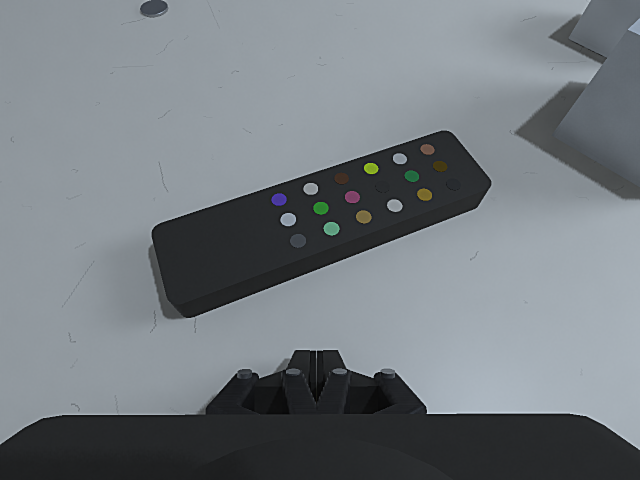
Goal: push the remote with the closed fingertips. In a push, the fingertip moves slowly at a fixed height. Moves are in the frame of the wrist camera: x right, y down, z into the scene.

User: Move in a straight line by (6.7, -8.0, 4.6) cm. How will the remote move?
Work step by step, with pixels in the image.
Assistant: The push goes from (316, 376) to (448, 188).
In the image, it goes mostly up.
The center of mass is at (328, 215).
The push's line passes right of the center of mass.
Pushing up, right of the center of mass, turns it counterclockwise.
Answer: It slides, and turns counterclockwise by about 15° (seen from above).

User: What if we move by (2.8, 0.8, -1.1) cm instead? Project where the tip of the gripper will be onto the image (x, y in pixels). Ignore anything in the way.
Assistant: (394, 408)
